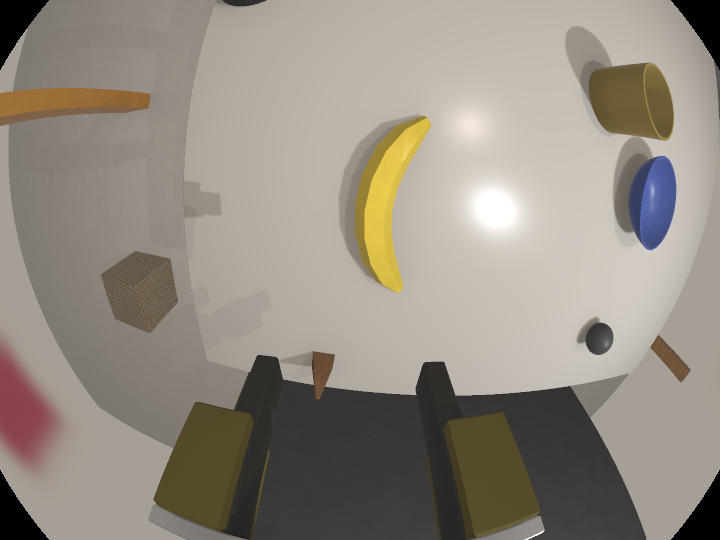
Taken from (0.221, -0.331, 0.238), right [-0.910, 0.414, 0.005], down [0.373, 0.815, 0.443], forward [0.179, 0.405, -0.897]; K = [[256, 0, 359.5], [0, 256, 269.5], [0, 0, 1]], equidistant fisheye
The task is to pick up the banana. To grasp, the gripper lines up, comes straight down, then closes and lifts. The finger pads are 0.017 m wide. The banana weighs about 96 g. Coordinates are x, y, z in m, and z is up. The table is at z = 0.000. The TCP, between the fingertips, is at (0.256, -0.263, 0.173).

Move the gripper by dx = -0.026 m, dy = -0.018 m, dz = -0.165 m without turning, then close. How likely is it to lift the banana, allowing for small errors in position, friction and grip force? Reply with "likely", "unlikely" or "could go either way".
likely
